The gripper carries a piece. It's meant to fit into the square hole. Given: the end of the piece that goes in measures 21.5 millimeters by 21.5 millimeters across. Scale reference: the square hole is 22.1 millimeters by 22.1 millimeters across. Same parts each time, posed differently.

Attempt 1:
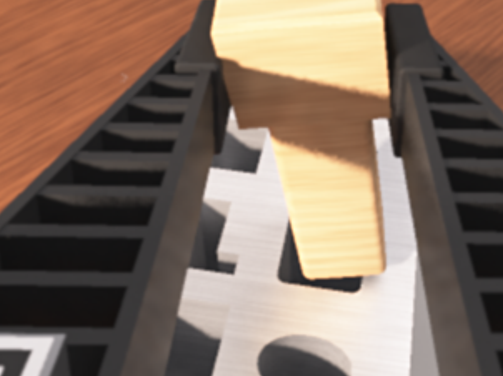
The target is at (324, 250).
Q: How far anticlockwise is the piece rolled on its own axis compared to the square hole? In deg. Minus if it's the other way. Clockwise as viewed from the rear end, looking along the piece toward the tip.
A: 8
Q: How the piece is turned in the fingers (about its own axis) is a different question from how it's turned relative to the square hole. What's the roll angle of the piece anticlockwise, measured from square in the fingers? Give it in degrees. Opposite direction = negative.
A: 0
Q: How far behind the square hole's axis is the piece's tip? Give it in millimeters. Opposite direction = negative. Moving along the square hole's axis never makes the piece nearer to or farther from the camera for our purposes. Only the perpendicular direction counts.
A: 2
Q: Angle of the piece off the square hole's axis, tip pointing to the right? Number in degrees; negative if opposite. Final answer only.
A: 8
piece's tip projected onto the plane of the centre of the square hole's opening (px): (343, 245)
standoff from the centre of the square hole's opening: 3 mm

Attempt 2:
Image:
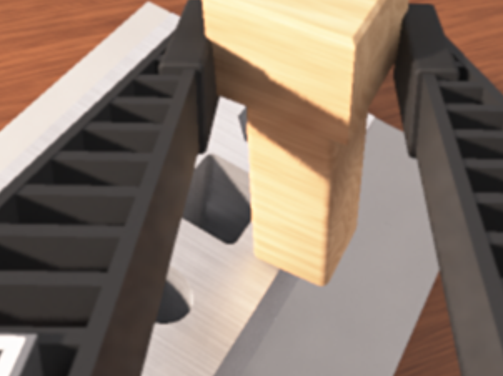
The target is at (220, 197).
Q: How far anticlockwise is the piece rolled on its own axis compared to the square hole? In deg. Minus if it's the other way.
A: 2
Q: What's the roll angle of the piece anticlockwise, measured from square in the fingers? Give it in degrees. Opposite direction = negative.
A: -25
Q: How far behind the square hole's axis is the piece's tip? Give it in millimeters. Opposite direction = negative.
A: -8
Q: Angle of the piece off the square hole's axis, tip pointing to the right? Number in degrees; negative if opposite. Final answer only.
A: 8
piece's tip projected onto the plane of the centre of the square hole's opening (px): (305, 241)
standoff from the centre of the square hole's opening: 2 mm

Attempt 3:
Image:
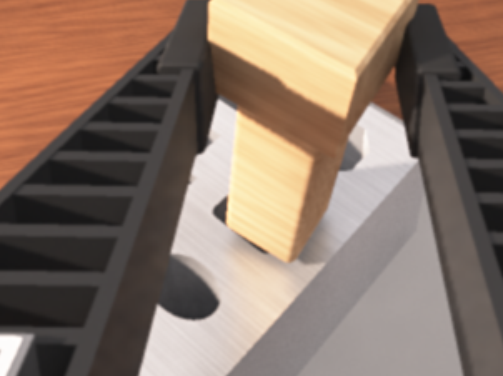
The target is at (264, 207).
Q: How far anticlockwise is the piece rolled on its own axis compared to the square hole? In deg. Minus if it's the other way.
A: 10
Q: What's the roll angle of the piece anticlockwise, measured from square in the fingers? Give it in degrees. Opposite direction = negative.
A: -29
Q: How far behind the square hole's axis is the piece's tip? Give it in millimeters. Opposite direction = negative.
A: -5
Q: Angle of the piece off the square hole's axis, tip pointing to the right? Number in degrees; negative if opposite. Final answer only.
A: -6
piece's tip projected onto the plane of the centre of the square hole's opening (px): (278, 222)
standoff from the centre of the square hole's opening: 5 mm
